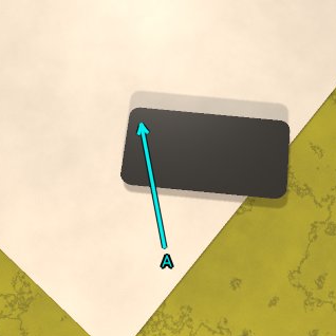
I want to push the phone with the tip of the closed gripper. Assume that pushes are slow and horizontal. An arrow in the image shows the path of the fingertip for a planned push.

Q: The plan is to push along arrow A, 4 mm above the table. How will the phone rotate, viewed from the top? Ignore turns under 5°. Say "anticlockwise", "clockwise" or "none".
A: clockwise
